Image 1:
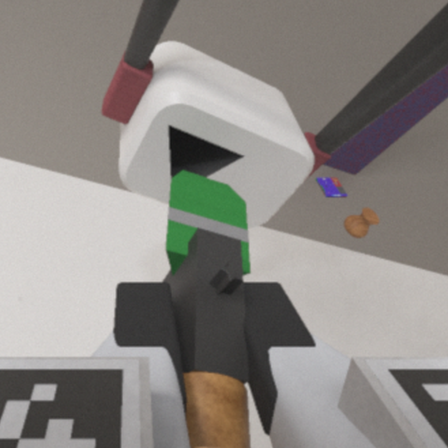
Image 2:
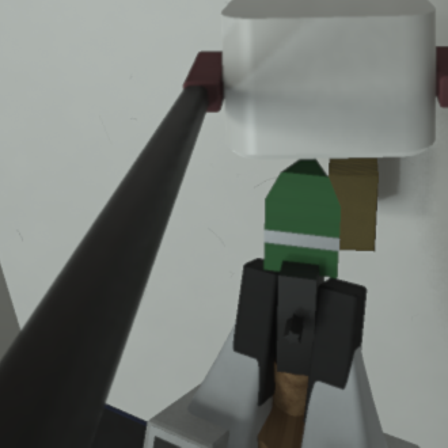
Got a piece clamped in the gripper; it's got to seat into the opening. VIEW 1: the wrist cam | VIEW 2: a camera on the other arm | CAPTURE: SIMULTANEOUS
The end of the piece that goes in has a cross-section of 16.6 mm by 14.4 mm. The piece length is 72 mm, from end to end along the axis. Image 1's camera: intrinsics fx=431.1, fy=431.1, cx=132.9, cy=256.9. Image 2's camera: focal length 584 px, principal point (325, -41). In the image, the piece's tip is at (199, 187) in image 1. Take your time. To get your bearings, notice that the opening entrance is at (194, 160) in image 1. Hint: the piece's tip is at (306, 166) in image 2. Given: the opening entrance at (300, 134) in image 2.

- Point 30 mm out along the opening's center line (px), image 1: (210, 254)
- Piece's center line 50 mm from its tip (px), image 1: (195, 415)
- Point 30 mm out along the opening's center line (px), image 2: (303, 264)
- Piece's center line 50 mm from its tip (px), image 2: (300, 348)
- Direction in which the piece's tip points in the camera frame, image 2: [0.04, -0.97, -0.25]
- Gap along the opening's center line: 7.8 mm
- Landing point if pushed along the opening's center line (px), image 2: (305, 132)
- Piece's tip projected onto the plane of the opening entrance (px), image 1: (196, 166)
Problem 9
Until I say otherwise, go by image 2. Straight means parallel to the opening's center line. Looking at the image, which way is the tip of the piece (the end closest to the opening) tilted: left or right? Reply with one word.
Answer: right
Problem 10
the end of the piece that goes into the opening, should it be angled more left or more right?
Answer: left
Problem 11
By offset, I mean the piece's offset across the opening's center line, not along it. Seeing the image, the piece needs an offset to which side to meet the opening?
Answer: The left
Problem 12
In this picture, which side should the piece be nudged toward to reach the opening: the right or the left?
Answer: It should be nudged toward the left.
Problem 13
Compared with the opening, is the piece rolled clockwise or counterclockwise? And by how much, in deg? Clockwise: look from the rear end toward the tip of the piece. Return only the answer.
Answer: Counterclockwise, 6.8 degrees
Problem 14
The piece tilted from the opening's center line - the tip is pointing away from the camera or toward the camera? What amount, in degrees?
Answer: Toward, 8.1 degrees
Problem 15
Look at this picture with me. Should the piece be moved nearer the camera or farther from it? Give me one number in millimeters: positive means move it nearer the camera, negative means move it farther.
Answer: +1.2 mm
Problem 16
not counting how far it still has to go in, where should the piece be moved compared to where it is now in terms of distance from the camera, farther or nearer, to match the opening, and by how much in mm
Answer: nearer, 1.2 mm
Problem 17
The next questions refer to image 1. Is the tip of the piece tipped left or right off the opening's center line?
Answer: Right
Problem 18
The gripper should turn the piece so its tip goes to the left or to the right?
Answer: So the tip goes to the left.
